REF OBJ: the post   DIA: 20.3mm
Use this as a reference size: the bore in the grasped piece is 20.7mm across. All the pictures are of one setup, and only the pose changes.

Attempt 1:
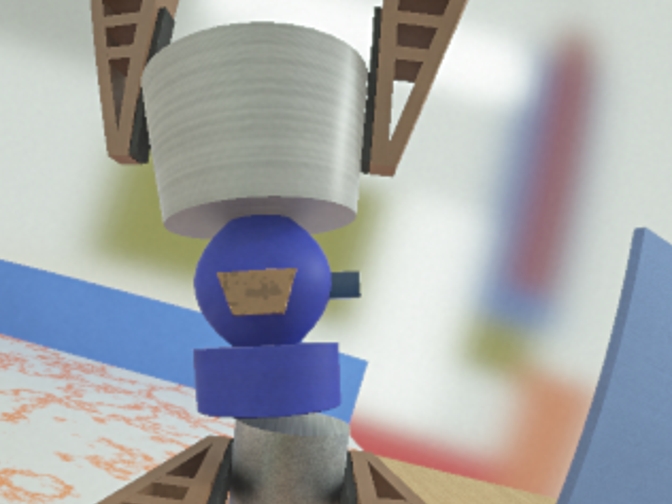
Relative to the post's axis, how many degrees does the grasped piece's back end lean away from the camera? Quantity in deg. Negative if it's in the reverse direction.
3

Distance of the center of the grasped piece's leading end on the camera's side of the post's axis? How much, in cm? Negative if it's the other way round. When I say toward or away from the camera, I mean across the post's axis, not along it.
0.16
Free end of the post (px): (293, 420)
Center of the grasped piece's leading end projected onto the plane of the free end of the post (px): (267, 420)

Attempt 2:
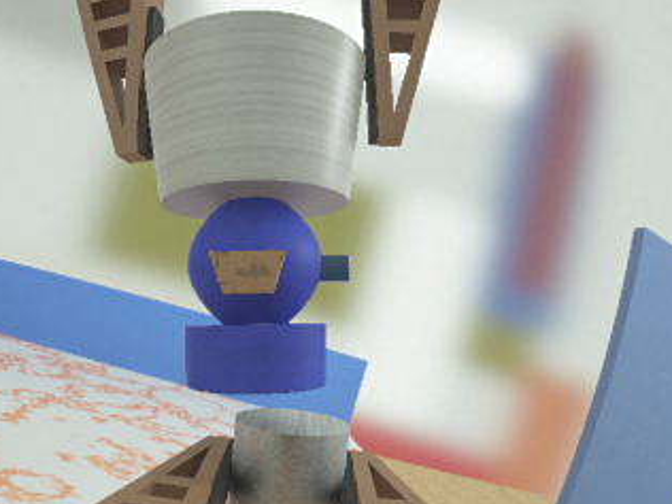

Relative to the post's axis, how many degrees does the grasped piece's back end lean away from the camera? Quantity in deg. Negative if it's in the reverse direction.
1

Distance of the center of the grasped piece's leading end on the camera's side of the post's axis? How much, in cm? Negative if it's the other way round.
-0.14
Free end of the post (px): (293, 420)
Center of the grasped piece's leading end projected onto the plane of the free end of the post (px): (253, 415)
